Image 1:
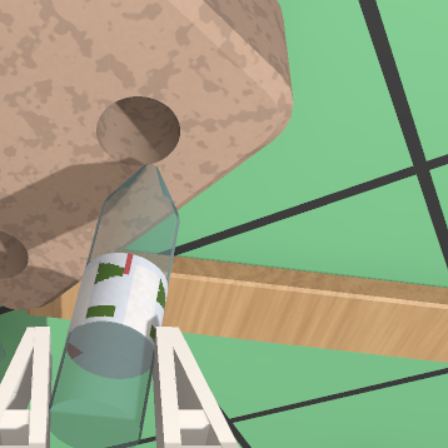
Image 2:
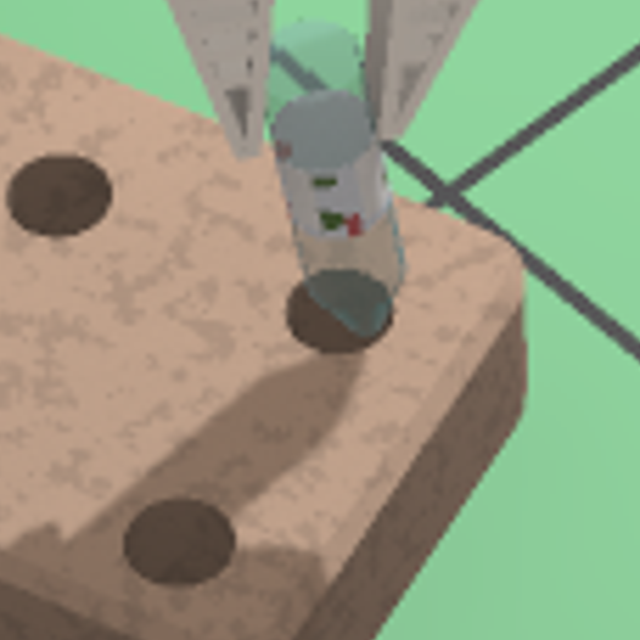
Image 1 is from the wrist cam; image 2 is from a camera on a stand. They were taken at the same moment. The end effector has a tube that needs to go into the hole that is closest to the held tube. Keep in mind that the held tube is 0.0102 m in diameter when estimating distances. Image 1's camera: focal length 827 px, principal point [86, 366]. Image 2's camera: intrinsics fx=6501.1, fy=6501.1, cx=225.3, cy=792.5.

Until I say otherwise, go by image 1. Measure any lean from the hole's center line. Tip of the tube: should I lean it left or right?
Left.
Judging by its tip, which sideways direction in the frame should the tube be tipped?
Left
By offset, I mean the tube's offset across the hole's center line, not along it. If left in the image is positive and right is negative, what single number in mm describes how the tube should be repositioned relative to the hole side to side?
+1.9 mm
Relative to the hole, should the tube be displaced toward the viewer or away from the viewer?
Toward the viewer
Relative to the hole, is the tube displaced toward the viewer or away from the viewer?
Away from the viewer
